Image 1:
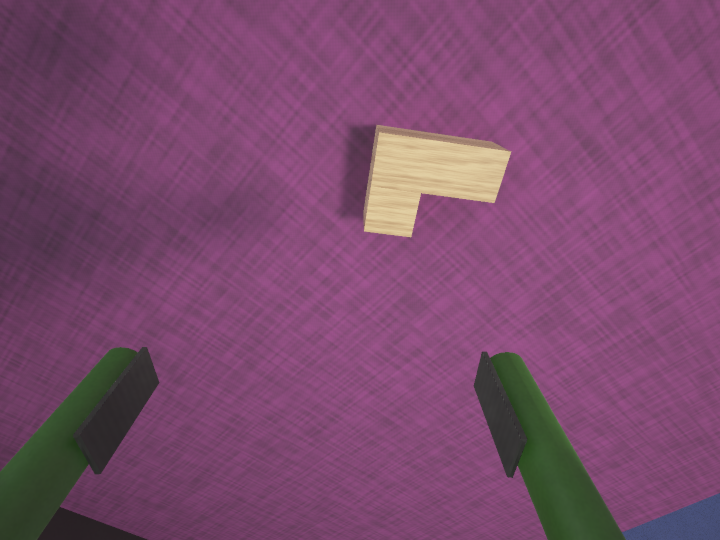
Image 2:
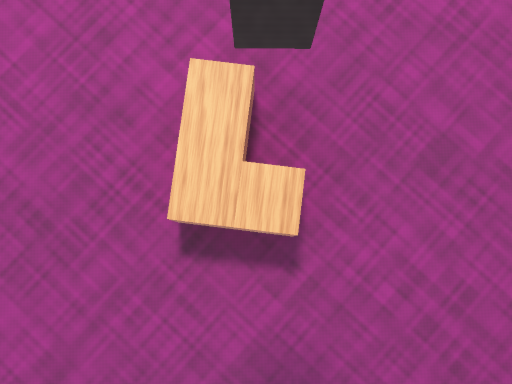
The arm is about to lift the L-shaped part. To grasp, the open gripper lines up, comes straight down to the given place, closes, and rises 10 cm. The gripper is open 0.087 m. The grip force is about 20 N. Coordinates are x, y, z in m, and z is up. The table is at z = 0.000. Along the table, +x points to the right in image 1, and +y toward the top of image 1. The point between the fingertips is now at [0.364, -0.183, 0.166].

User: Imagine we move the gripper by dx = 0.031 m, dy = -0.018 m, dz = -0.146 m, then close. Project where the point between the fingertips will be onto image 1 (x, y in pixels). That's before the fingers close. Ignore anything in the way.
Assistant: [388, 225]

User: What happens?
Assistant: It's held firmly, and lifts cleanly.

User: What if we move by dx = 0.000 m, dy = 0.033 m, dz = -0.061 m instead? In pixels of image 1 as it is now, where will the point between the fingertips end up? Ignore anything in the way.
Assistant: [328, 184]

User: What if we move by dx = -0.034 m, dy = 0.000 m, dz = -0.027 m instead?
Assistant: [223, 309]

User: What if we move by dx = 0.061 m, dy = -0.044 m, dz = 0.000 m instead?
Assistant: [508, 465]

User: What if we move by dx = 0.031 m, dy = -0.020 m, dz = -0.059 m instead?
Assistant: [402, 304]
